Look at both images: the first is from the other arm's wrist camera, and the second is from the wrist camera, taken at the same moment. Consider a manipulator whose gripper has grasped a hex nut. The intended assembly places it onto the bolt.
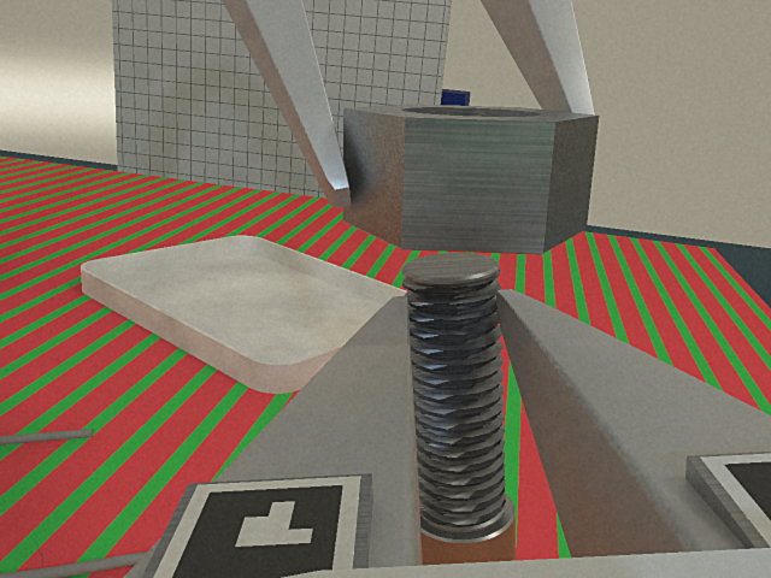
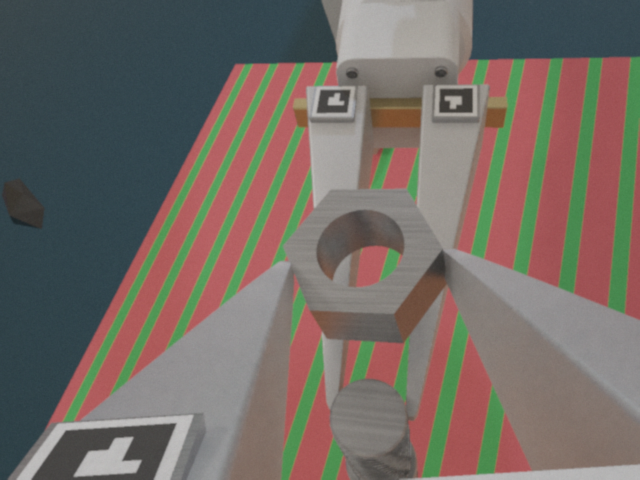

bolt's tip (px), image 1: (450, 264)
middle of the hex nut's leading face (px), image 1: (463, 226)
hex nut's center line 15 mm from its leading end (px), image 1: (468, 143)
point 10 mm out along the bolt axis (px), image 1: (448, 223)
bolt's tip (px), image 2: (368, 416)
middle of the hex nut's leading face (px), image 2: (372, 281)
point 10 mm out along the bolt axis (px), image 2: (365, 406)
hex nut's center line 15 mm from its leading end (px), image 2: (363, 256)
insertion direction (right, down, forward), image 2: [0.14, 0.51, 0.85]
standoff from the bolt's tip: 17.1 mm
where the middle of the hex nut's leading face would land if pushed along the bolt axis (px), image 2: (375, 305)
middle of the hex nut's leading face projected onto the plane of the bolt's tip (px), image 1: (467, 314)
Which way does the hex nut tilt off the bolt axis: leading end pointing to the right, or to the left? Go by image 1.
left
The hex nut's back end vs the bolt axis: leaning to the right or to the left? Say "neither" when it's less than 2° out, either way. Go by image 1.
right
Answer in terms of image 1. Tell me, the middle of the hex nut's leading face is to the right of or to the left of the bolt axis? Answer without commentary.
right
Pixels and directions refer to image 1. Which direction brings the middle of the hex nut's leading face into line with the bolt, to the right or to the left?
left
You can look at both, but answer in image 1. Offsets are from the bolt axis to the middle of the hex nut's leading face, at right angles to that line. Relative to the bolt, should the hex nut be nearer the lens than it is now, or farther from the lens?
Farther
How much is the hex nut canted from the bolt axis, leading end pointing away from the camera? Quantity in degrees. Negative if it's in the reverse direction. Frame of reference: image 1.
0
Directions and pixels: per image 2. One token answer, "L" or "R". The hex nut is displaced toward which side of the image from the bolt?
R
